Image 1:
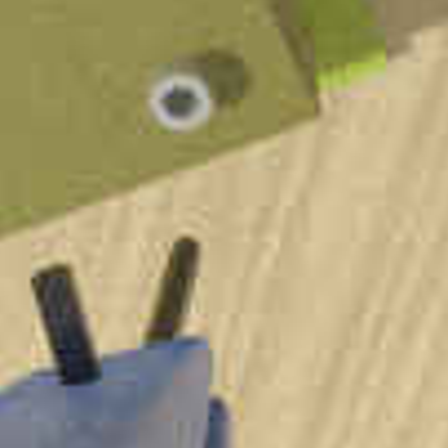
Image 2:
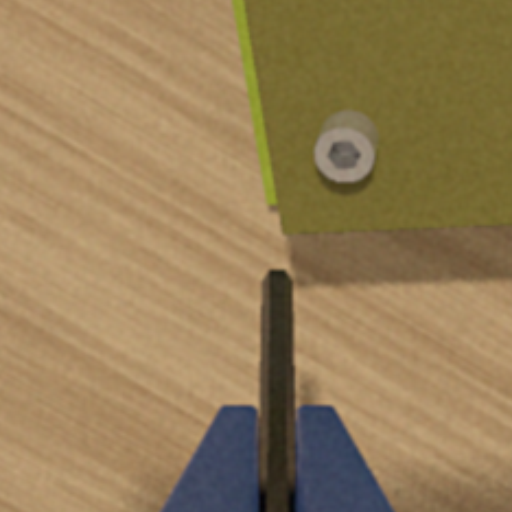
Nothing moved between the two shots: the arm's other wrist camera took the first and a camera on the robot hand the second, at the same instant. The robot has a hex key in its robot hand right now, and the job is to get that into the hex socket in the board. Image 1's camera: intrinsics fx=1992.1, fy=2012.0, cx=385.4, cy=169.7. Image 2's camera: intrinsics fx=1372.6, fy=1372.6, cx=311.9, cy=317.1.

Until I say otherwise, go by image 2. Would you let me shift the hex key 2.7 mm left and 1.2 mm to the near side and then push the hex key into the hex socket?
No. That move goes the wrong way. Swing the hex key's tail end 9.2° left and 4.3° to the far side, pivoting on its leading end. Turn it 8.4° counterclockwise, as seen from its tail end. Shift the hex key 2.7 mm right and 1.2 mm to the near side. Then slide it straight in.
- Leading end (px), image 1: (187, 250)
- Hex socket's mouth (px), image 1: (180, 102)
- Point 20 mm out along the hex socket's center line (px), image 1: (176, 189)
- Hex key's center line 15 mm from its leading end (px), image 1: (171, 308)
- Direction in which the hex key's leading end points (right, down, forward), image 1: [0.00, -0.31, 0.95]
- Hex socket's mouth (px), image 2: (344, 155)
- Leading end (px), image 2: (277, 280)
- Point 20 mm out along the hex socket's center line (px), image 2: (318, 241)
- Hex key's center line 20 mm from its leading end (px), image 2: (277, 396)
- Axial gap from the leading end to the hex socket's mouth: 27.4 mm
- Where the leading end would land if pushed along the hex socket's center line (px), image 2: (318, 157)
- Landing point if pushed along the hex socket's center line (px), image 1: (192, 125)
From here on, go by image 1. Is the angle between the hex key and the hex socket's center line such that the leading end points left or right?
Right
